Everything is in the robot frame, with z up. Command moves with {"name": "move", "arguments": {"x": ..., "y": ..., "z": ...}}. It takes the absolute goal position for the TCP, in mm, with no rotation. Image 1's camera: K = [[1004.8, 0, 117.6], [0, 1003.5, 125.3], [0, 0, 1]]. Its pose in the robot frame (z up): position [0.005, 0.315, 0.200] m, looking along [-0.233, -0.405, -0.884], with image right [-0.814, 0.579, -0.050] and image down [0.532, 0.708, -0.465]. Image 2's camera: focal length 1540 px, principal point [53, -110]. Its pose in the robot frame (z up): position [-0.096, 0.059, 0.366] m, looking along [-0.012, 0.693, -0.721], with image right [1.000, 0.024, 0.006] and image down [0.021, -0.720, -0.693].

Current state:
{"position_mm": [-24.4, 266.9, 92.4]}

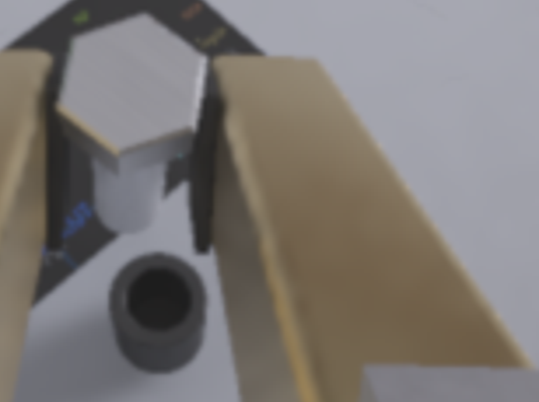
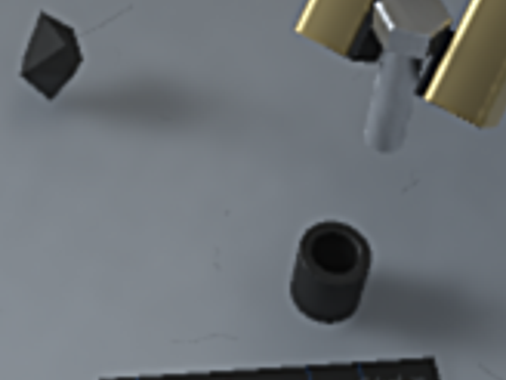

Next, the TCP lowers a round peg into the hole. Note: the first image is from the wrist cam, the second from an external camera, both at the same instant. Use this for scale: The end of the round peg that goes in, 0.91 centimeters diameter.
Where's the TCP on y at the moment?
266.9
